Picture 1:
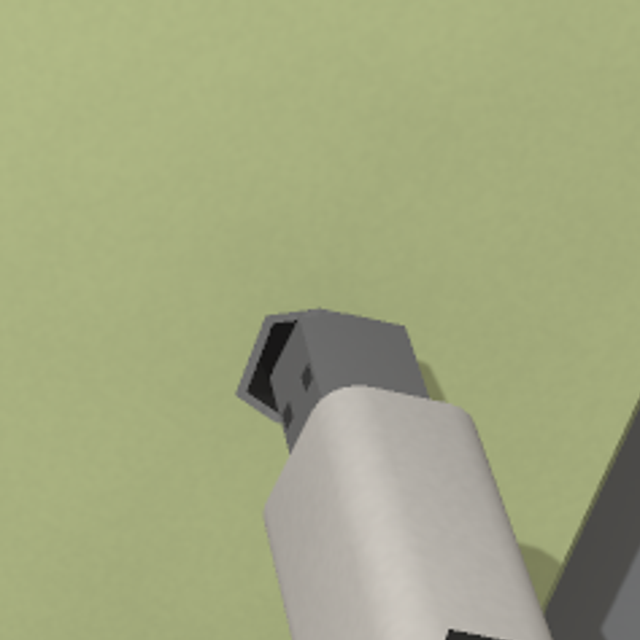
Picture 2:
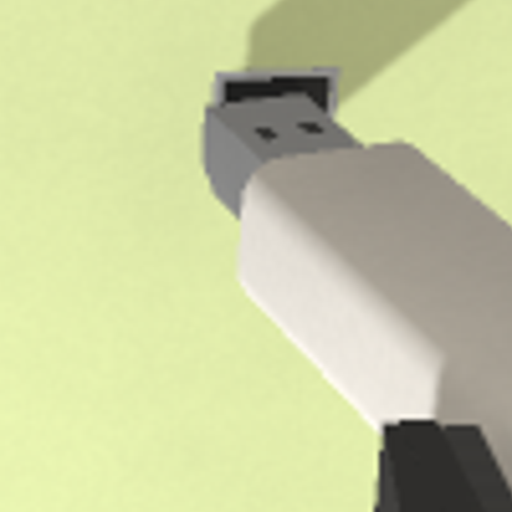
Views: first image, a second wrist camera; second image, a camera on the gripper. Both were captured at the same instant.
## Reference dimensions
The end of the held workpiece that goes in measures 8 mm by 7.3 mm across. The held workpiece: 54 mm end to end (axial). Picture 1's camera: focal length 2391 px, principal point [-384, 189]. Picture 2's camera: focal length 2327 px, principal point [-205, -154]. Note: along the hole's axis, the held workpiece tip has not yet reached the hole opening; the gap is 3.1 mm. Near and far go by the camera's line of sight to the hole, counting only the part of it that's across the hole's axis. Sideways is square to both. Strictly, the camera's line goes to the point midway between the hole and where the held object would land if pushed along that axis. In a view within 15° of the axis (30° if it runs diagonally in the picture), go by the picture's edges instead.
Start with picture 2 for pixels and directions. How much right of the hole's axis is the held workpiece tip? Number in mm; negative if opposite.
-2.3
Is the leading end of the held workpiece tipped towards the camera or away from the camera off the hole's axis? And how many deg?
6 degrees towards
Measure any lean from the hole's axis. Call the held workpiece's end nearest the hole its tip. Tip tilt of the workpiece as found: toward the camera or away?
As found, the tip is tilted 6° toward the camera.
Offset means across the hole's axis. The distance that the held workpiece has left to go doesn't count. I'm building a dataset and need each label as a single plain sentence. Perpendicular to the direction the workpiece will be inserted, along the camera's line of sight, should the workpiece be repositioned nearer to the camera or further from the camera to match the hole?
It should be repositioned further from the camera.
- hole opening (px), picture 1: [309, 368]
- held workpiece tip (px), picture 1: [333, 356]
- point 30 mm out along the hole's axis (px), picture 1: [430, 602]
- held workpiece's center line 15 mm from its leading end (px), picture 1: [374, 498]
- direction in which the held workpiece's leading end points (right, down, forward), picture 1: [0.06, -0.57, 0.82]
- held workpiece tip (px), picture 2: [249, 143]
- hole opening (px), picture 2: [273, 123]
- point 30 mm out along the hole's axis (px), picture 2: [410, 326]
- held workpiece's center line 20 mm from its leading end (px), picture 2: [386, 271]
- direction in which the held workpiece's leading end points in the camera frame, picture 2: [-0.28, -0.31, 0.91]
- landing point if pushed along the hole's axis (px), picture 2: [237, 124]
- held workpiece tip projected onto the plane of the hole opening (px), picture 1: [321, 335]
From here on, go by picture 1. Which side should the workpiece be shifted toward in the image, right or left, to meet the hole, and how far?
Left, 1.9 mm
